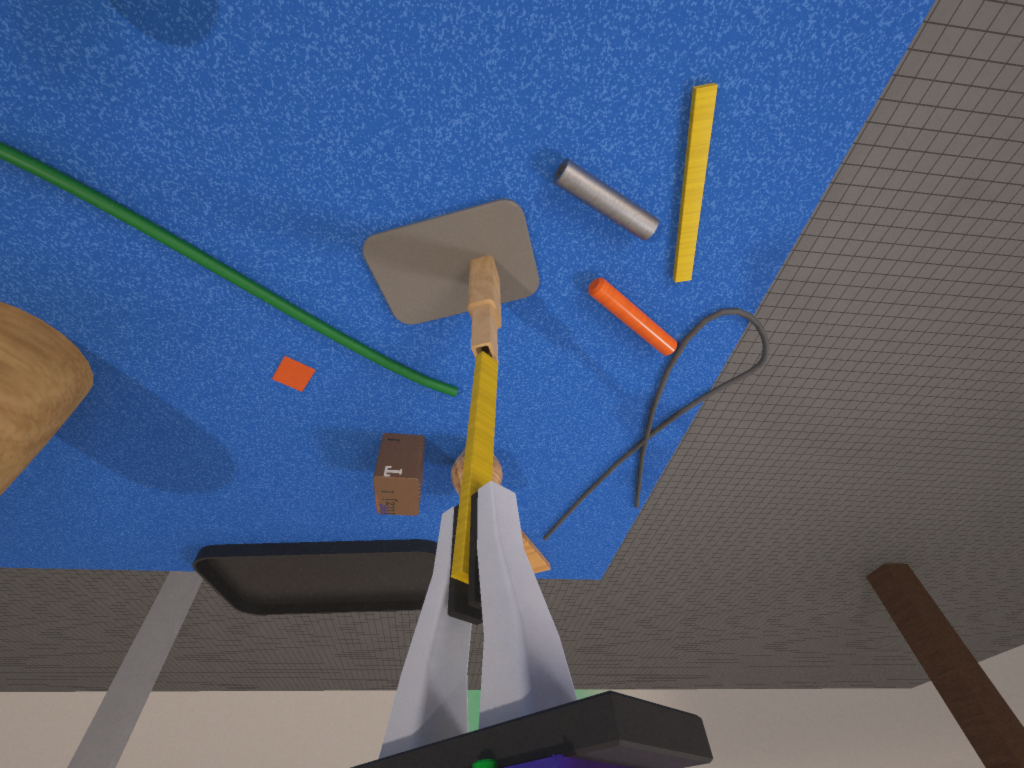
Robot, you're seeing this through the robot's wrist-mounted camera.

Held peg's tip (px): [487, 359]
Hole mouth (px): [484, 355]
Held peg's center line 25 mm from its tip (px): [483, 405]
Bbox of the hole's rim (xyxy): [475, 345, 494, 365]
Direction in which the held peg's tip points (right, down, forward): [0.02, -0.67, 0.74]
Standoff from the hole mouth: 2.4 mm
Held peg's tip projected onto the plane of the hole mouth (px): [487, 356]
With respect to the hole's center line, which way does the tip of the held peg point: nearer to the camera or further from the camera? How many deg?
0 degrees
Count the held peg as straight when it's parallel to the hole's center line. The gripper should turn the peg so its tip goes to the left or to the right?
So the tip goes to the left.
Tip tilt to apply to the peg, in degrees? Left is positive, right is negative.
+3°
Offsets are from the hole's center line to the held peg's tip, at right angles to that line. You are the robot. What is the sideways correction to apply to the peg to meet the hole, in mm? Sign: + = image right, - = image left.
-0.9 mm
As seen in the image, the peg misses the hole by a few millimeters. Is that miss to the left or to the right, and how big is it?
To the right, 0.9 mm
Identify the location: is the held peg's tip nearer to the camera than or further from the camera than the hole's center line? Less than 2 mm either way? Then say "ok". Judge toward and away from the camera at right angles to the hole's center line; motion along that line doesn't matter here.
ok
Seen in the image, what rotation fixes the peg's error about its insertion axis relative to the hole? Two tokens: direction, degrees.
clockwise 32
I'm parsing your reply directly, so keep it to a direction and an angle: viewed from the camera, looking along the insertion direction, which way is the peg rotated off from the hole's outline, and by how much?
counterclockwise 32°
